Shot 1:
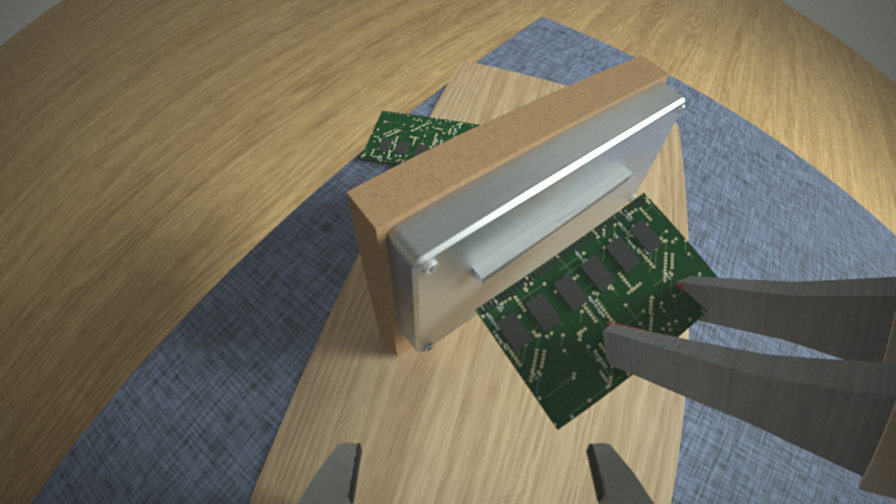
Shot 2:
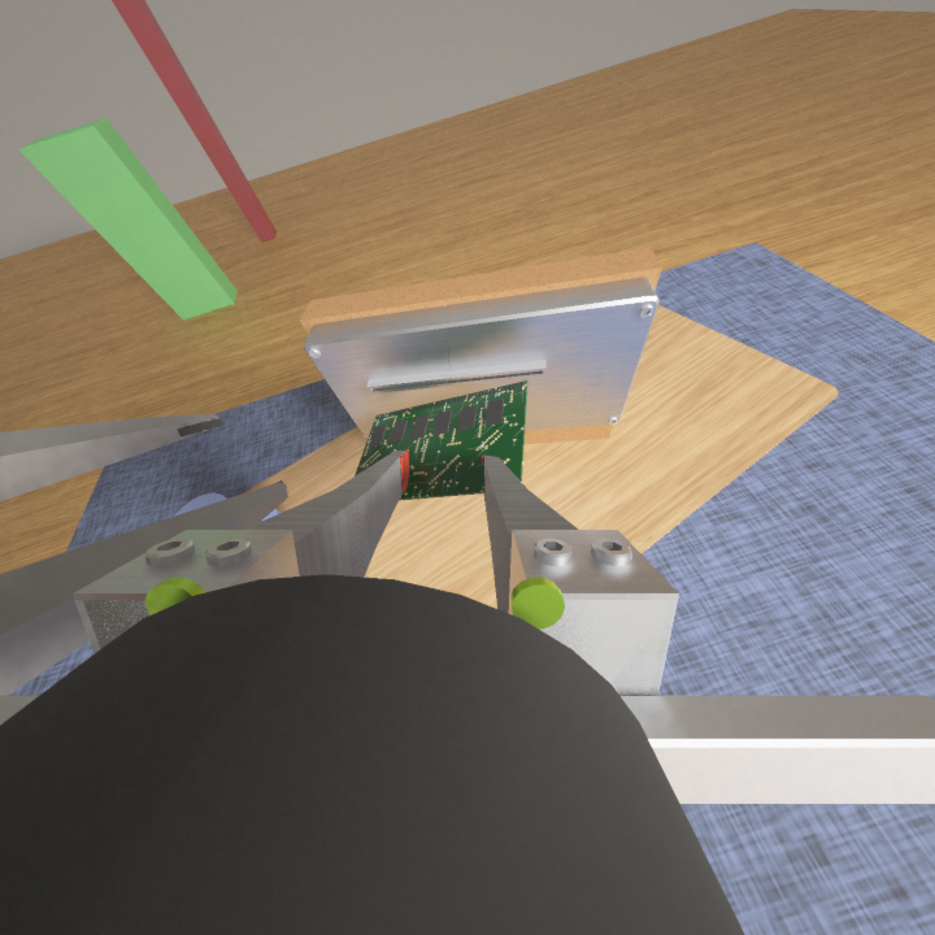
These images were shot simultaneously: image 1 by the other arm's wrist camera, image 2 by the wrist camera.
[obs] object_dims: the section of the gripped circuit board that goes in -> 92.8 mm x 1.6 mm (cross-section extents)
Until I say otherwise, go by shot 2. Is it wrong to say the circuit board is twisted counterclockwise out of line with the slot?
No
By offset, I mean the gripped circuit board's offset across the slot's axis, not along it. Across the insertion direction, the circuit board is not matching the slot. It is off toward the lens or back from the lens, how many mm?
Back from the lens, 8 mm.
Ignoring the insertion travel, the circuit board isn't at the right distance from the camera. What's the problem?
It's too far from the camera.
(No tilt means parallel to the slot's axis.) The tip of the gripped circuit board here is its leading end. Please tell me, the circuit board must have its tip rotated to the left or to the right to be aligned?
To the left.
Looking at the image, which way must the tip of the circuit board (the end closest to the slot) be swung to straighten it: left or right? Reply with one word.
left
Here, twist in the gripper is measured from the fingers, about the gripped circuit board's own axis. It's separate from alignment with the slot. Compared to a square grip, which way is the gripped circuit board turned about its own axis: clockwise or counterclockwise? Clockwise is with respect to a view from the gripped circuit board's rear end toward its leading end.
counterclockwise
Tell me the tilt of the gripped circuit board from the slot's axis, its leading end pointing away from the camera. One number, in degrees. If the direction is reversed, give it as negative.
-2
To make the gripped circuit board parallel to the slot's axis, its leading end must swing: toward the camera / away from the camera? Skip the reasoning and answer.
away
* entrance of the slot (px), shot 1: [567, 222]
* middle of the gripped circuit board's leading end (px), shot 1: [565, 248]
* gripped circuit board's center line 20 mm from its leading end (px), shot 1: [595, 284]
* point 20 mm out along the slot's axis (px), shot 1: [601, 254]
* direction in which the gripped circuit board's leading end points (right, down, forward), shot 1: [-0.52, -0.74, 0.43]
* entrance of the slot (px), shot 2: [453, 381]
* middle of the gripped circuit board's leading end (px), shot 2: [443, 400]
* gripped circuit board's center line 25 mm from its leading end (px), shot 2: [435, 437]
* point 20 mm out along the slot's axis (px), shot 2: [451, 409]
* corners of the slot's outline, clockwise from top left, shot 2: [374, 388], [538, 371], [538, 374], [375, 391]
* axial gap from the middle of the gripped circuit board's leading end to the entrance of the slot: 7 mm
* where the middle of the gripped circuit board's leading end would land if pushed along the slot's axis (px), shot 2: [444, 391]
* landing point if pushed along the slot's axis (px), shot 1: [554, 237]
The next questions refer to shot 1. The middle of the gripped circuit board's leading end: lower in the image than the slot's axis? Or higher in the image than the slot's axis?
lower
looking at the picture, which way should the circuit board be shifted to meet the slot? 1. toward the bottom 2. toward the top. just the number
2
